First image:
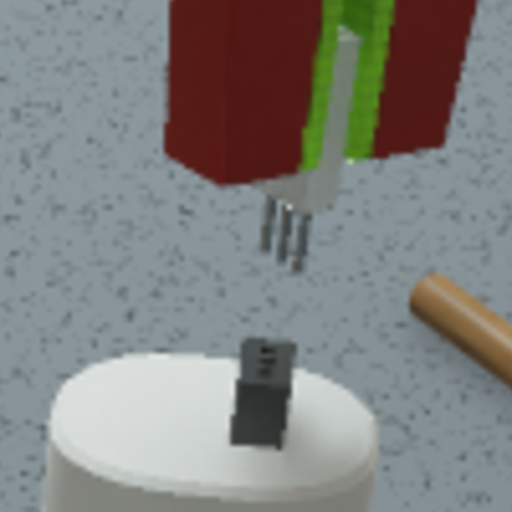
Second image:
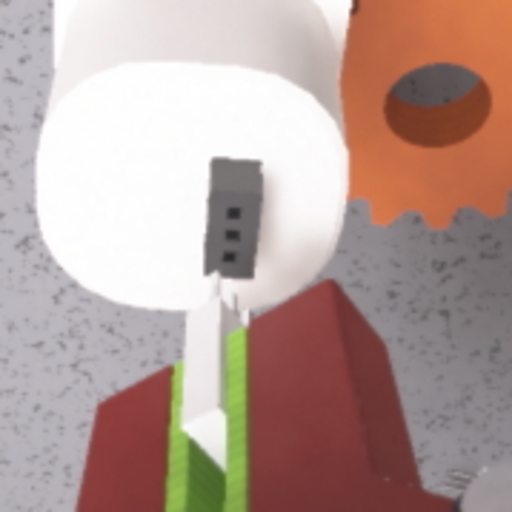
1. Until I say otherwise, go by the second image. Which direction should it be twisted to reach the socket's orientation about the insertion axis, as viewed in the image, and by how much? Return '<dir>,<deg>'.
clockwise,39
